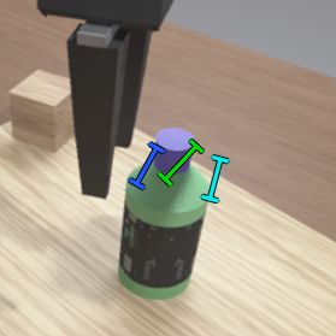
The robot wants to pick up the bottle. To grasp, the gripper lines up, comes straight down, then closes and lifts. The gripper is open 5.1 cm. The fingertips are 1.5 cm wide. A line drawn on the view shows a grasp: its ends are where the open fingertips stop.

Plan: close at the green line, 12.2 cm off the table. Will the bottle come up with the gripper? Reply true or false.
true
